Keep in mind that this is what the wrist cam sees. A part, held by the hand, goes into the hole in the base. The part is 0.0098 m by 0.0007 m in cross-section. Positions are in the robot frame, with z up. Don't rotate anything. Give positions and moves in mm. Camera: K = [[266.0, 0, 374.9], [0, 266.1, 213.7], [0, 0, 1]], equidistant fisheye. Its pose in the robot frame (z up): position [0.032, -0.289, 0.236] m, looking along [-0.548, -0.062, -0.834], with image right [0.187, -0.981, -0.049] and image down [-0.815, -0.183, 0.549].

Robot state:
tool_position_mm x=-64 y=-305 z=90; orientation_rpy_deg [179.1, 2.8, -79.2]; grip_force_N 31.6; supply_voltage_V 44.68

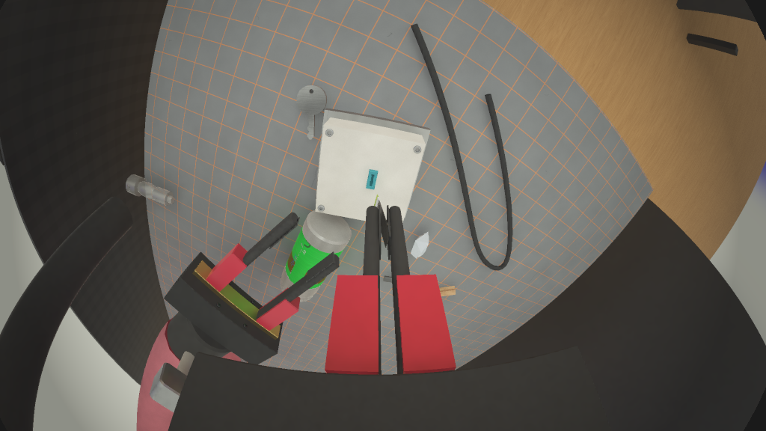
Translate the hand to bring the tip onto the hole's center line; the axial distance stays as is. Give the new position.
x=-62 y=-300 z=90

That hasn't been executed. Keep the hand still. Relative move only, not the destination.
x=0 y=0 z=0

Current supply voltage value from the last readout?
44.68 V
